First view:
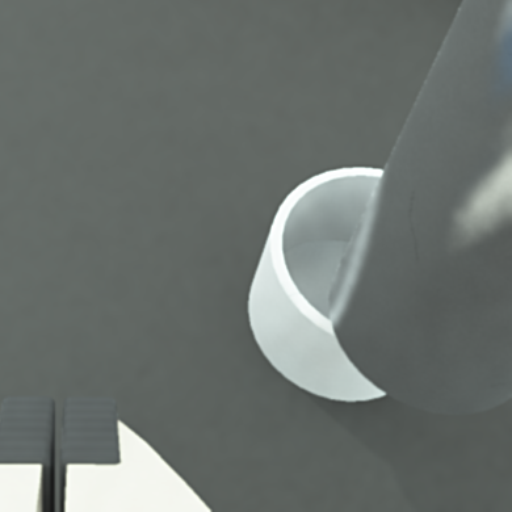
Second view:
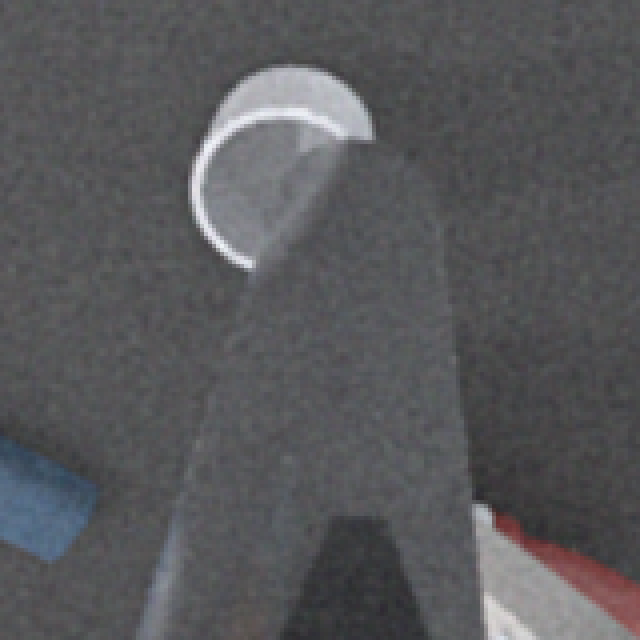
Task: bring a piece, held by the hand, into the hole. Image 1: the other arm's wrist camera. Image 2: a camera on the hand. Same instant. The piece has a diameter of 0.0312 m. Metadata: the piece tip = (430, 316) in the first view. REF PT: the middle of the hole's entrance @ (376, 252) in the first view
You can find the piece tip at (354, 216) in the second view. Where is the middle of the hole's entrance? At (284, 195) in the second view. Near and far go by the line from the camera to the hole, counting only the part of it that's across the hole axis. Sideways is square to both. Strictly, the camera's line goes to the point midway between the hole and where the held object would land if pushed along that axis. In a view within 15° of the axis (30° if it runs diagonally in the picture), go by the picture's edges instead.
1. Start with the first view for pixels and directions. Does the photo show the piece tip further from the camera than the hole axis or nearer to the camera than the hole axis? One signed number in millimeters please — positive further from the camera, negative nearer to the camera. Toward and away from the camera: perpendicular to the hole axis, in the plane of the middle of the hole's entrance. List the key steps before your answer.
The first view: tip at (430, 316), hole at (376, 252)
The second view: tip at (354, 216), hole at (284, 195)
Let g be the gap along the axis, d the offset away from the first view's camera, and s the offset to the right in the first view
s ≈ 12.4 mm
In the first view it looks -4.6 mm out along the axis: 0.54 g + 0.84 d - 0.07 s = -4.6
In the second view it looks 1.5 mm out along the axis: 0.42 g - 0.83 d - 0.36 s = 1.5
Solving: g = 2.4 mm, d = -6.0 mm
Answer: -6.0
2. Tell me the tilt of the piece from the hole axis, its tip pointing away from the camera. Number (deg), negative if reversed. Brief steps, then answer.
If it were straight, the piece would be seen about 31° from end-on
It's seen about 32° from end-on
Its tail end leans 32 - 31 = 1° further from the camera, so its tip points nearer to the camera
Answer: -1
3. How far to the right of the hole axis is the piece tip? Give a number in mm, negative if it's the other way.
+12.4
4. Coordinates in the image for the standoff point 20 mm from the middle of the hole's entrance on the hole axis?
(416, 188)
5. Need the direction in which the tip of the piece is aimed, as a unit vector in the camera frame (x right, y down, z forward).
[0.05, 0.56, 0.82]
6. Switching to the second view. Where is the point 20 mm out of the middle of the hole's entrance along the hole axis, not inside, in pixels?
(275, 245)
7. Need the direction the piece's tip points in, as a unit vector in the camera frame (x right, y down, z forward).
[0.03, -0.37, 0.93]
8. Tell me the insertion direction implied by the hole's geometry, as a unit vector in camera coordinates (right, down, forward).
[-0.01, -0.38, 0.93]
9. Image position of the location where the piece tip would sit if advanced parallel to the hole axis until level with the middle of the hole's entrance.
(354, 210)
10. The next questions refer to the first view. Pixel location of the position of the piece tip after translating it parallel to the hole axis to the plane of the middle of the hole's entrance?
(425, 322)
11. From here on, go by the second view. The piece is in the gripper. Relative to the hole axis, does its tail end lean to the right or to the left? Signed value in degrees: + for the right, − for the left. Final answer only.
-2
